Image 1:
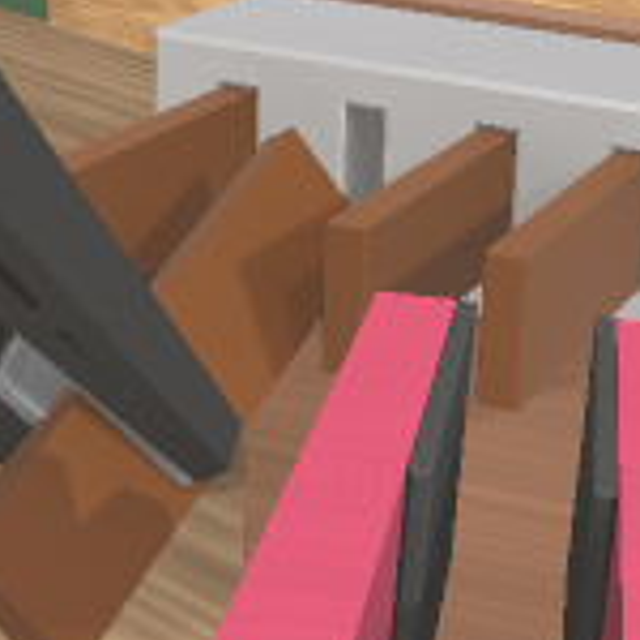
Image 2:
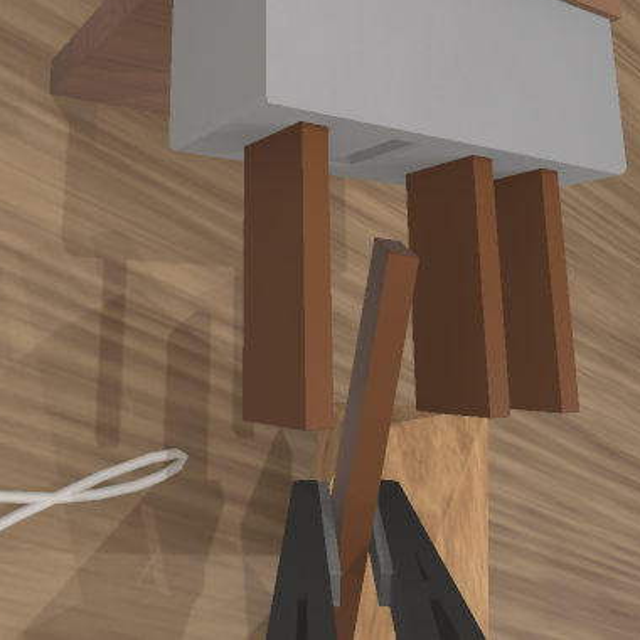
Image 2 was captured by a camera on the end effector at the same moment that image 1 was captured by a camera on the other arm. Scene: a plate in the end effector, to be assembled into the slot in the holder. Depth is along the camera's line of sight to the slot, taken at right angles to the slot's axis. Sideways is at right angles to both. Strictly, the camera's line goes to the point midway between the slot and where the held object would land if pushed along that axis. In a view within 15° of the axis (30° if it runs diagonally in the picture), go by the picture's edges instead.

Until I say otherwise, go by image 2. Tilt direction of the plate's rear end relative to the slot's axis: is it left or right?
left
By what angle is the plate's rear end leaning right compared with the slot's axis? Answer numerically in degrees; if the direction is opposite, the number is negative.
-12
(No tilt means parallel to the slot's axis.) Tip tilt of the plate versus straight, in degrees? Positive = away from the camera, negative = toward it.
-15°
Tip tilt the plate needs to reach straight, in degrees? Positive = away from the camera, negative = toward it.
+15°
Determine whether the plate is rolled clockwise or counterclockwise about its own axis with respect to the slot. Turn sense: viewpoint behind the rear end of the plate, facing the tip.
counterclockwise
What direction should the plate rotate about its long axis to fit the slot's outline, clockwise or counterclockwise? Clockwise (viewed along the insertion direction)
clockwise
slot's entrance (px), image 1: (360, 175)
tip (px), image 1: (321, 187)
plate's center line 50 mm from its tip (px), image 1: (123, 456)
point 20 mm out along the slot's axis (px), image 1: (290, 215)
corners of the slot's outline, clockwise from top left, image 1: (344, 105), (382, 111), (376, 243), (339, 236)
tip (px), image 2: (395, 246)
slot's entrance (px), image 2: (371, 154)
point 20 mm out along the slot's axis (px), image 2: (375, 270)
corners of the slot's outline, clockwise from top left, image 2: (328, 163), (394, 140), (418, 145), (351, 167)
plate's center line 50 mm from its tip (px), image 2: (346, 531)
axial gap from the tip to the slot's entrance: 16.2 mm
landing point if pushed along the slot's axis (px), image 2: (391, 152)
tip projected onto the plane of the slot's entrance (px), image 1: (376, 156)
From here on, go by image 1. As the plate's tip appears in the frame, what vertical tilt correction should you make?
Tip tilted down
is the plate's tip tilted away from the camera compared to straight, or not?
no
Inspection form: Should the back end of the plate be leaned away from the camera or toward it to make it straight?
The back end should be leaned 10° toward the camera.
